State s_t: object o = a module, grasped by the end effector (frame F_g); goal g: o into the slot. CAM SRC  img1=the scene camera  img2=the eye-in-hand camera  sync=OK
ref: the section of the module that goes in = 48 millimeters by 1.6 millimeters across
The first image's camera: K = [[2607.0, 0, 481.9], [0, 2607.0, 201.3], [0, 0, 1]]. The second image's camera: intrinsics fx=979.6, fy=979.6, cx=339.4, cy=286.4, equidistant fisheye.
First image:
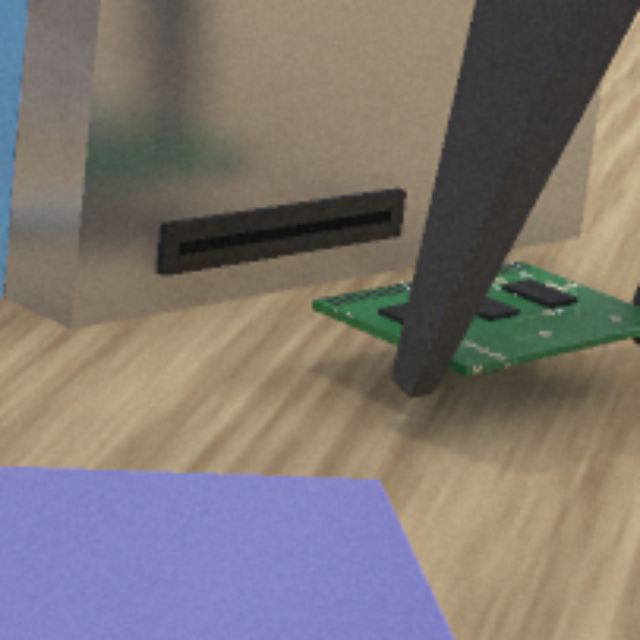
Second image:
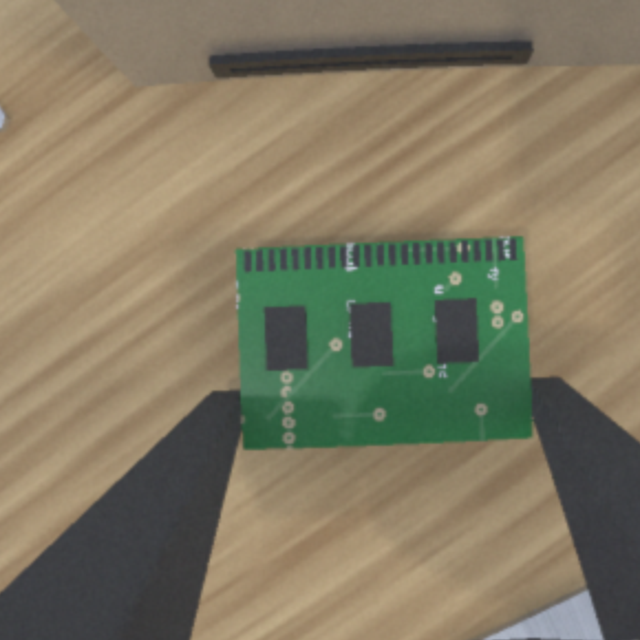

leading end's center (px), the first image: (419, 283)
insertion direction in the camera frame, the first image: [-0.72, -0.27, 0.64]
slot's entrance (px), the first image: (289, 231)
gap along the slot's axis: 31.1 mm
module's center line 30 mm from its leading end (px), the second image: (387, 423)
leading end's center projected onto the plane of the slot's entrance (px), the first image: (289, 230)
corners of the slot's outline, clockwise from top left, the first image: (180, 242), (391, 209), (390, 221), (179, 255)
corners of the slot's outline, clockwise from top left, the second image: (229, 68), (513, 55), (511, 59), (231, 72)
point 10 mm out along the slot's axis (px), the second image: (374, 119)
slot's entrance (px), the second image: (371, 62)
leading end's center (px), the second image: (379, 242)
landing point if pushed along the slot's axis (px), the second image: (371, 62)
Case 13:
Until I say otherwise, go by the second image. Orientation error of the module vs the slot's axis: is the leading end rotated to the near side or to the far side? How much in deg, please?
0.0 degrees
